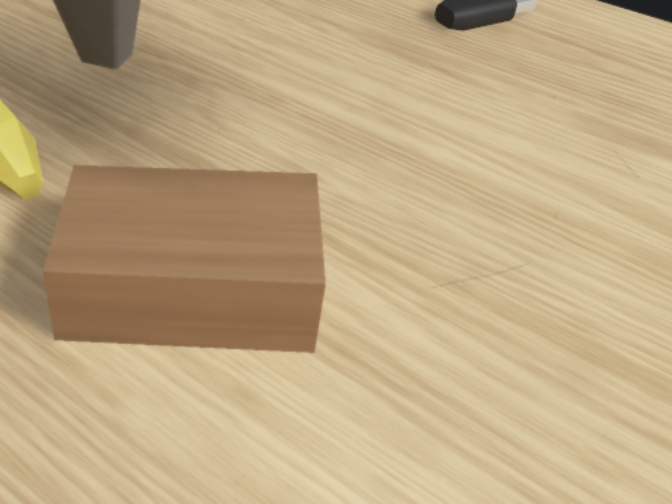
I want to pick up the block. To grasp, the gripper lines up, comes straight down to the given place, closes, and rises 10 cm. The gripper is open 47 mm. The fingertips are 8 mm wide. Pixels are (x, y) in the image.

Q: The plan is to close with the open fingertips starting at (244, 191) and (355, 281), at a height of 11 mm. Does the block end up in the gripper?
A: No.
